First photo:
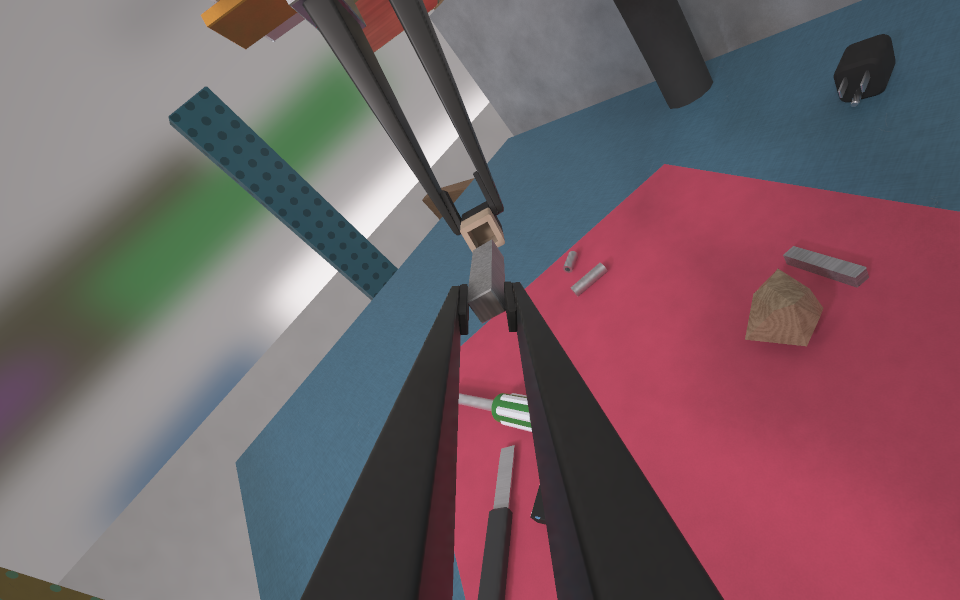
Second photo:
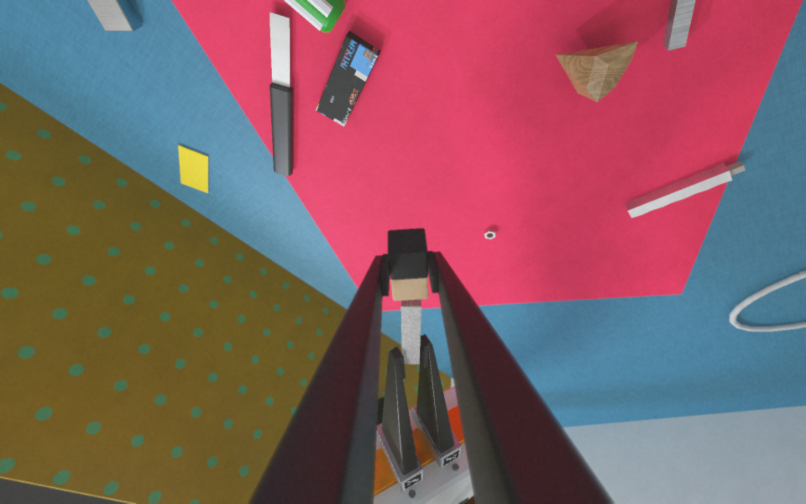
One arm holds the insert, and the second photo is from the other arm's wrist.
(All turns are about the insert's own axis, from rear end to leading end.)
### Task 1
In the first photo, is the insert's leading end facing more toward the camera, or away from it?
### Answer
Away
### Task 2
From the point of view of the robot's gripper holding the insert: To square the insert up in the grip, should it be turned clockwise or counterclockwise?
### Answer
Clockwise
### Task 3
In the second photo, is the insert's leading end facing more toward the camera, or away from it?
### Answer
Toward
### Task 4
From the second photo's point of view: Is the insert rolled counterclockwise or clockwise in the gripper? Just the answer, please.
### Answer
Clockwise
